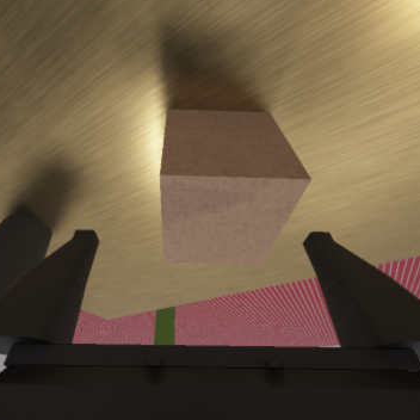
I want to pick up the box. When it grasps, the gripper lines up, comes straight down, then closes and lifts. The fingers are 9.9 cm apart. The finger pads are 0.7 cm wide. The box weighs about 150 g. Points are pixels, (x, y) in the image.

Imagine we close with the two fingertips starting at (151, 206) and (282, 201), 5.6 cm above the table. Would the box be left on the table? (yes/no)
no
